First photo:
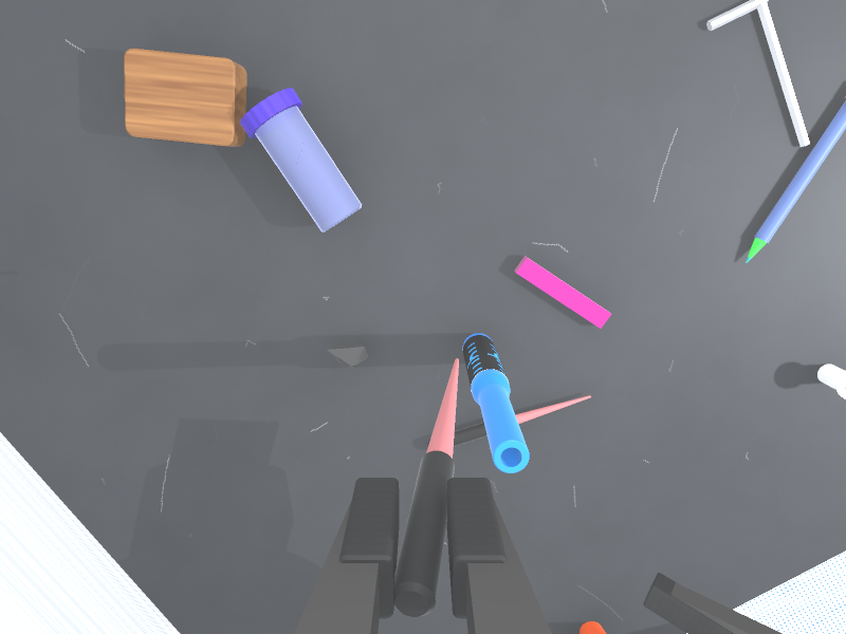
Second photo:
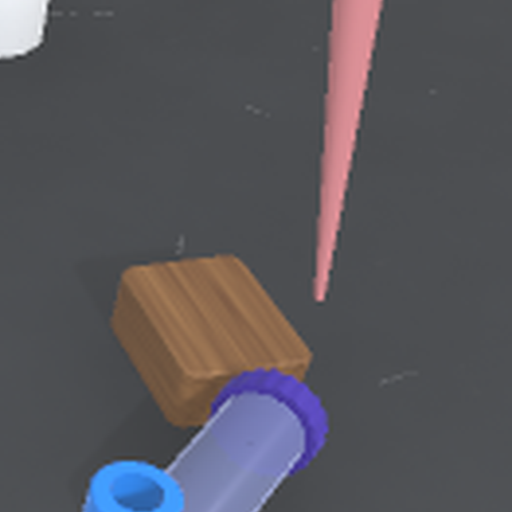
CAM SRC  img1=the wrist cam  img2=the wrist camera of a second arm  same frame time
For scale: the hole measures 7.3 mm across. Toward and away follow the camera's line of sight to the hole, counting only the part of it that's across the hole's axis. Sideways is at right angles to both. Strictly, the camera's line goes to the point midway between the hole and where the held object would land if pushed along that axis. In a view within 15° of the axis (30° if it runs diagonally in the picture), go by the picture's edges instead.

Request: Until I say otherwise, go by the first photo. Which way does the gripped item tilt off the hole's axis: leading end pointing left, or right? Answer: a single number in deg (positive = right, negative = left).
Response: 9
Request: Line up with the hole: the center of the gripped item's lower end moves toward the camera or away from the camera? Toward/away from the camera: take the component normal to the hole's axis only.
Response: Away
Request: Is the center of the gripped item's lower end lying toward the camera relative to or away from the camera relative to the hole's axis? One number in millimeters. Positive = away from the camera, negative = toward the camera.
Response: -41
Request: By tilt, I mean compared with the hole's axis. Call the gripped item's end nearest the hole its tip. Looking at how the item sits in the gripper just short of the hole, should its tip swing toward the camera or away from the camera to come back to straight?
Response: Its tip should swing 6° away from the camera.
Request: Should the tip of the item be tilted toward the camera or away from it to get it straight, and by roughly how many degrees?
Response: Away from the camera, 6°
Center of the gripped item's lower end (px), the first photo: (457, 360)
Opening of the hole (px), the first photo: (511, 457)
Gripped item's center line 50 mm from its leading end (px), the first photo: (439, 454)
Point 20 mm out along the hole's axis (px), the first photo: (520, 487)
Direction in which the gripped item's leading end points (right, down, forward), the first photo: [0.13, -0.37, 0.92]
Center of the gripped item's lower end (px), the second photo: (319, 297)
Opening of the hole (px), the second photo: (137, 492)
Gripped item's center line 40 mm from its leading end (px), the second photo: (353, 29)
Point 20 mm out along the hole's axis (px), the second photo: (171, 380)
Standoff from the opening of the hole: 10 mm
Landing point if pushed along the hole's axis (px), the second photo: (299, 349)
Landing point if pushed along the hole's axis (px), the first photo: (455, 350)
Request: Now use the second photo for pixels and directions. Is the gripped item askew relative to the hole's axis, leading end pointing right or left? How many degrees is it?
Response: Right, 11 degrees
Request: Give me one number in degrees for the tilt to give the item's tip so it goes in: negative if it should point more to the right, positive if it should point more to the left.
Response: +11°
